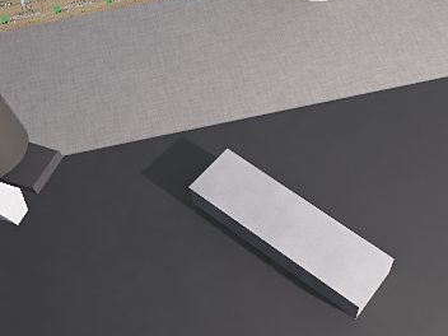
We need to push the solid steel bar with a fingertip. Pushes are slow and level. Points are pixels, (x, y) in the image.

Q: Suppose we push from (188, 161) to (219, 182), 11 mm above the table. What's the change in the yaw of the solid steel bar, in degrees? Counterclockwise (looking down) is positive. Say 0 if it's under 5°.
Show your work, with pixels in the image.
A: In the image, it goes mostly right.
The center of mass is at (288, 229).
The push's line passes through the center of mass.
Pushing right, through the center of mass, slides it with almost no turn.
Answer: 0
